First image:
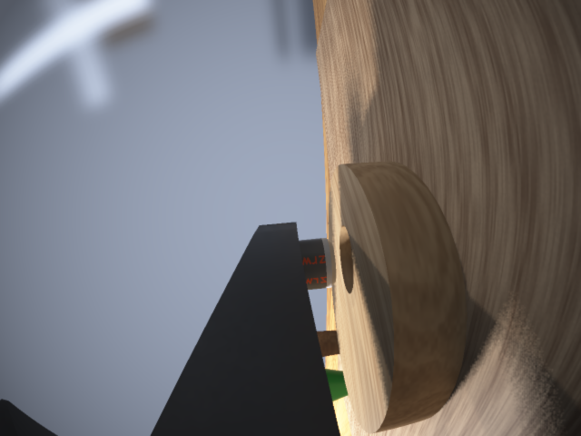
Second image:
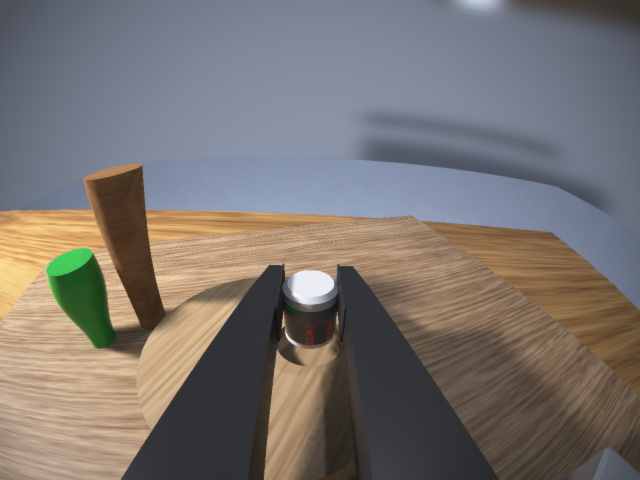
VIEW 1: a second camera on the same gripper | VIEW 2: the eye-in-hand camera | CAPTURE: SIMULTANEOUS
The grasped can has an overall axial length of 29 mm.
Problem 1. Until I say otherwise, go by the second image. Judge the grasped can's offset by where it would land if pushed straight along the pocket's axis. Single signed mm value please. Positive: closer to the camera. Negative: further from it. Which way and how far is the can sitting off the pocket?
2

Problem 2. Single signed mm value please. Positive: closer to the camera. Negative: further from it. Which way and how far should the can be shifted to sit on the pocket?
-2

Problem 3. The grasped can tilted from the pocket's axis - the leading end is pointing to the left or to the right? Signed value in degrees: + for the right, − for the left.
0
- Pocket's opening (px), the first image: (345, 259)
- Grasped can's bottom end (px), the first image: (332, 262)
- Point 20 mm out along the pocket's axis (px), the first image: (302, 264)
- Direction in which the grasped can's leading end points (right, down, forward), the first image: [1.00, -0.09, -0.02]
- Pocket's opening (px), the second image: (309, 340)
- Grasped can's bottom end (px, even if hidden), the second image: (310, 333)
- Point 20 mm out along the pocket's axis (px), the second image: (309, 309)
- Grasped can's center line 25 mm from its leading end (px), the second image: (310, 290)
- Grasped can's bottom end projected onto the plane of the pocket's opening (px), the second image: (310, 343)
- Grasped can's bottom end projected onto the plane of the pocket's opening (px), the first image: (346, 260)
